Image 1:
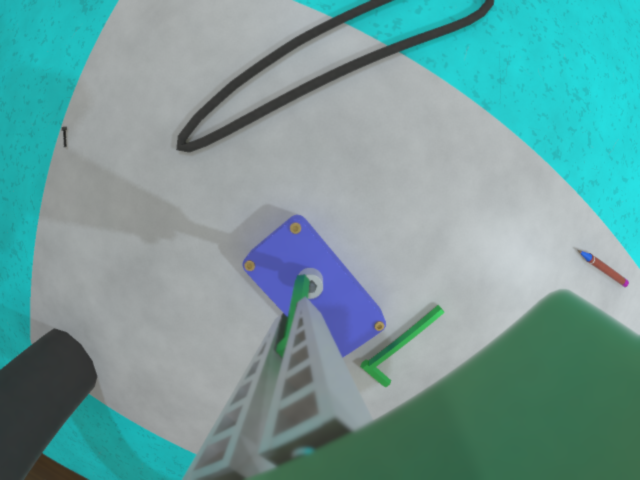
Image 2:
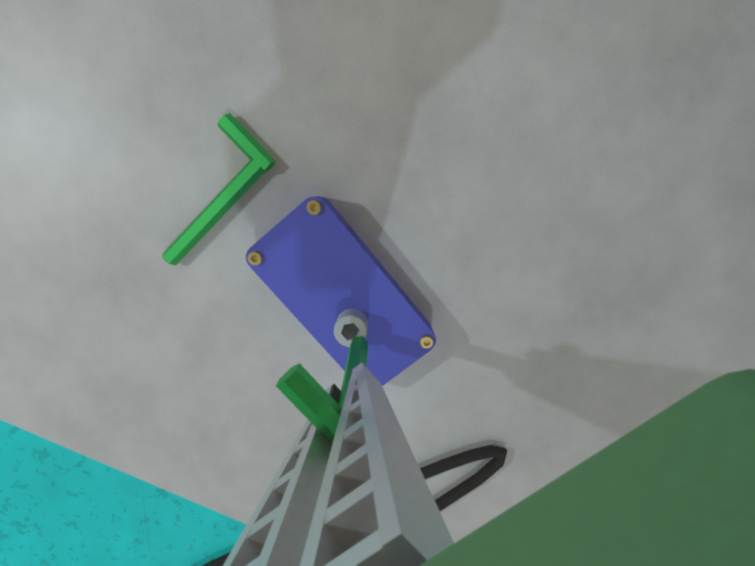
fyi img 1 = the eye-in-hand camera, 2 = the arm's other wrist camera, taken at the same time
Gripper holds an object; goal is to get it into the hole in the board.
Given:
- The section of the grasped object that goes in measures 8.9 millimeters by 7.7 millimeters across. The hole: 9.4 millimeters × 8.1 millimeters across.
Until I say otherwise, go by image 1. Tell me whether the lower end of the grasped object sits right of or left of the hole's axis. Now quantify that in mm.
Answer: Left, 4.8 mm
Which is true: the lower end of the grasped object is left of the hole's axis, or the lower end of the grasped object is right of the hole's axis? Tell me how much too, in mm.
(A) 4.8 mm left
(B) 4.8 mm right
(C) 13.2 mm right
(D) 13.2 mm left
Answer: A
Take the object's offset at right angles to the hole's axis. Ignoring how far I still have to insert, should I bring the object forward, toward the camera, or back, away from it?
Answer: I should bring it back.
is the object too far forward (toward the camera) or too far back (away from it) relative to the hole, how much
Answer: too far forward, 4.6 mm
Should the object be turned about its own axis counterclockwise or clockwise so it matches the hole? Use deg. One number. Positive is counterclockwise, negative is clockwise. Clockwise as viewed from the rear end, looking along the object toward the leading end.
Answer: 0
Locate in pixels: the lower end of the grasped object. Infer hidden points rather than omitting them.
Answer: x=302, y=280
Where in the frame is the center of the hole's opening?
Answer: x=309, y=286
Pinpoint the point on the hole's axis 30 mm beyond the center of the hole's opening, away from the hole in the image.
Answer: x=307, y=309
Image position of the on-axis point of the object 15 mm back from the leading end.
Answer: x=300, y=290
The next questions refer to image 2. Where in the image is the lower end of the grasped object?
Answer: x=359, y=343
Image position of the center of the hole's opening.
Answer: x=350, y=331
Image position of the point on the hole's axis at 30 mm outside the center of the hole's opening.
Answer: x=344, y=357
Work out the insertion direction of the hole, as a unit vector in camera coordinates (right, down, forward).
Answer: [0.00, -0.24, 0.97]
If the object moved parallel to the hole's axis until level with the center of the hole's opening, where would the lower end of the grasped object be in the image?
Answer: x=359, y=341
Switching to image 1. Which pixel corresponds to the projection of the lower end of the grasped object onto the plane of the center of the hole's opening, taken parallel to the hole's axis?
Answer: x=302, y=278
